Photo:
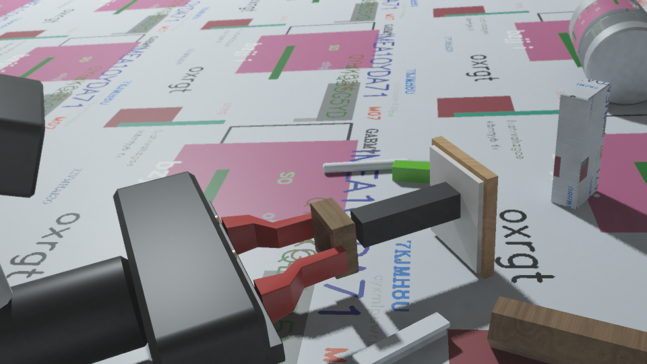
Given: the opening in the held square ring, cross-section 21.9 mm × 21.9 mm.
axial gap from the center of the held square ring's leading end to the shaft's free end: 6 mm
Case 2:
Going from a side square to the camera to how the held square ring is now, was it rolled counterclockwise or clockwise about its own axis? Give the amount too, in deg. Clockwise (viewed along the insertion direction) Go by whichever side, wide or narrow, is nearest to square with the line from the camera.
clockwise, 36°
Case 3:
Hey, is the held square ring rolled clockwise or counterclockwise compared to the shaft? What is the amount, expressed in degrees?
0°
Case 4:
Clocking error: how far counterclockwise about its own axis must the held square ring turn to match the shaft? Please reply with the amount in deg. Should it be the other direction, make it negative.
0
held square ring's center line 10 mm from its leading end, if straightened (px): (327, 239)
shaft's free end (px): (357, 228)
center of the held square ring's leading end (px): (345, 234)
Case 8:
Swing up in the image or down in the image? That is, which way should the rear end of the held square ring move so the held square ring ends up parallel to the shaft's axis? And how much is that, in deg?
0°
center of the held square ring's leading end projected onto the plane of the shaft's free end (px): (356, 230)
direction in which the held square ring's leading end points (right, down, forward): [0.92, -0.26, 0.29]
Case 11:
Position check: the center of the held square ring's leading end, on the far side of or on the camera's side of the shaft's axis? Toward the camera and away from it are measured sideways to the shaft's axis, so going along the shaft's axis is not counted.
far side
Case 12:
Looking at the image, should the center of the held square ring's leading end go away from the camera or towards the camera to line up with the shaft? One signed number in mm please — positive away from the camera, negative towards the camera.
-3
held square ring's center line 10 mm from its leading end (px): (327, 239)
